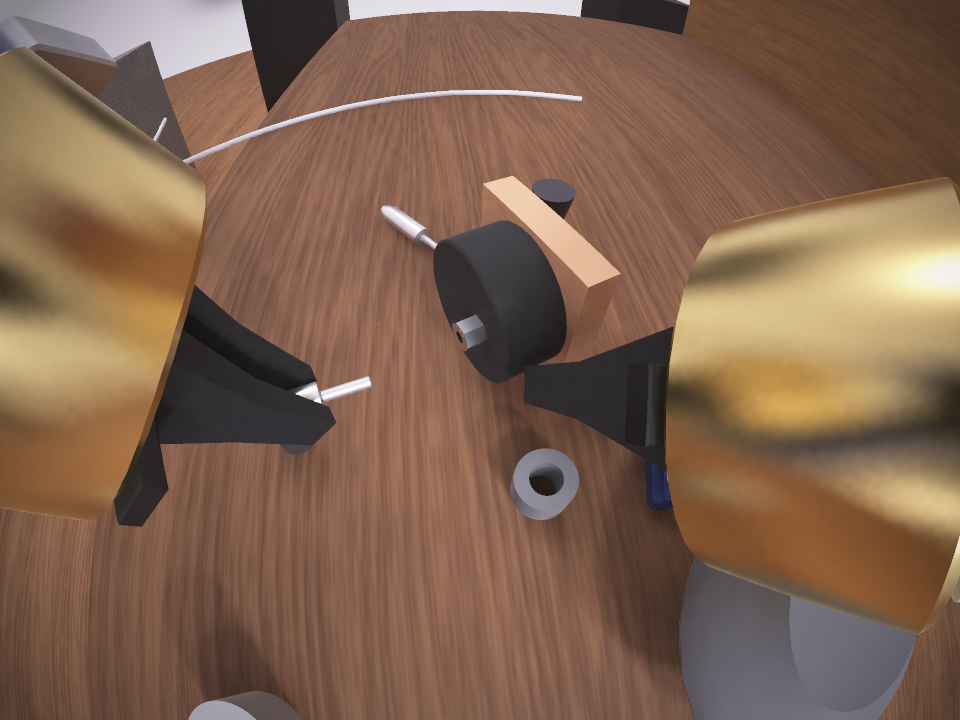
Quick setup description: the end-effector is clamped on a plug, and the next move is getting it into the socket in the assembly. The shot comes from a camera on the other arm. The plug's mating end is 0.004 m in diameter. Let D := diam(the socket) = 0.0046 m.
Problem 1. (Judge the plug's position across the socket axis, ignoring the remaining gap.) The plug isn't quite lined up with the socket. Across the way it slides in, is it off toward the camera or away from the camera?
away
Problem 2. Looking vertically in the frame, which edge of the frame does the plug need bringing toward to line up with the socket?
The top edge
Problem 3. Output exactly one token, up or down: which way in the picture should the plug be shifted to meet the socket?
up
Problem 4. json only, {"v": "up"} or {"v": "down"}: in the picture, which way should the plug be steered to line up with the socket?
{"v": "up"}
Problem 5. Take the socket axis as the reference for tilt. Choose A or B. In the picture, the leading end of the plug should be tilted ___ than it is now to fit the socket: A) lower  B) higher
B
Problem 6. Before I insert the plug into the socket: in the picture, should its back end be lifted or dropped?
Dropped
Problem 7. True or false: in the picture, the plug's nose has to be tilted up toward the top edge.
True
